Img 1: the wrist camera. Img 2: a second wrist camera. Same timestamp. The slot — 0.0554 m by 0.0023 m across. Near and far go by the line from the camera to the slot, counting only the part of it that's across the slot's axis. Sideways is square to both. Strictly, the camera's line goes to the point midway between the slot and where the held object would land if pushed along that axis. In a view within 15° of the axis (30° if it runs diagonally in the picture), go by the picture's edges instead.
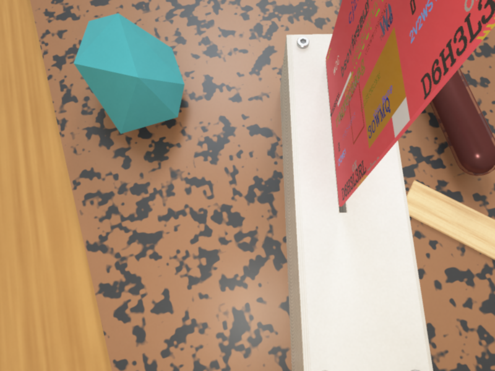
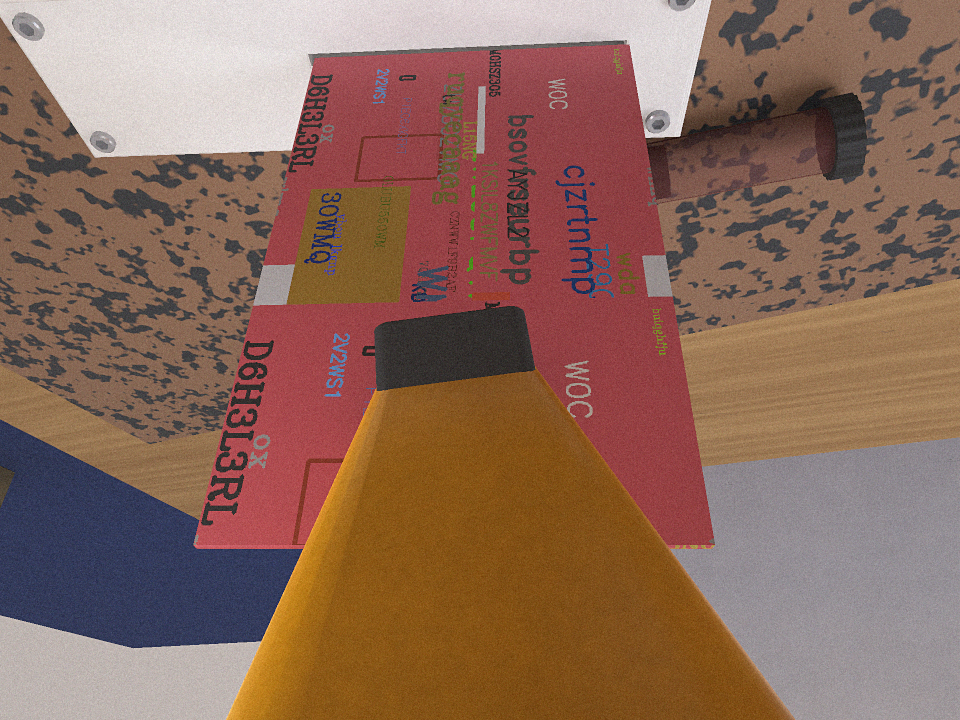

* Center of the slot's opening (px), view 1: (335, 131)
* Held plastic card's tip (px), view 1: (333, 127)
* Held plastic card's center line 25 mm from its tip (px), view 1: (352, 82)
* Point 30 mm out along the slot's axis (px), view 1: (360, 77)
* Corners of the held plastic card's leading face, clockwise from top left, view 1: (325, 61), (328, 61), (341, 202), (338, 202)
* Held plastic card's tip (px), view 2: (470, 52)
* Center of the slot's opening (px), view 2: (465, 54)
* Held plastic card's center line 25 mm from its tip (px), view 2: (465, 150)
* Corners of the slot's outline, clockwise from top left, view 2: (308, 55), (626, 41), (625, 53), (311, 67)
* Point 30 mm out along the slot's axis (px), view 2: (459, 173)
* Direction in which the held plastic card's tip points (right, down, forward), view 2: [0.02, -0.84, 0.54]
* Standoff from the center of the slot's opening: 1 mm
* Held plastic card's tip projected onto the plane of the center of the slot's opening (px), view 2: (470, 48)
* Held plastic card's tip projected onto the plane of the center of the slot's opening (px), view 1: (332, 128)
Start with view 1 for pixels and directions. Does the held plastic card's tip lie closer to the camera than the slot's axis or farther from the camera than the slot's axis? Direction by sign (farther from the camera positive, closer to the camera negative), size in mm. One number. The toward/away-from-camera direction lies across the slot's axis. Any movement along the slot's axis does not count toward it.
0
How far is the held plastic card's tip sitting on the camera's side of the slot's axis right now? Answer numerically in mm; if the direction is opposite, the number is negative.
0
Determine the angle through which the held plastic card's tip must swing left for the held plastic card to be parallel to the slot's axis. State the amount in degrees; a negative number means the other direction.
0
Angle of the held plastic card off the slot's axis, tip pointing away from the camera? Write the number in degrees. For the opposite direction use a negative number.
0
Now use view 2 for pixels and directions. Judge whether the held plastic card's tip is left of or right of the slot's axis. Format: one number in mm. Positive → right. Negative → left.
1
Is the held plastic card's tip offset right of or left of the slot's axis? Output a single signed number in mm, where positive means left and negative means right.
-1
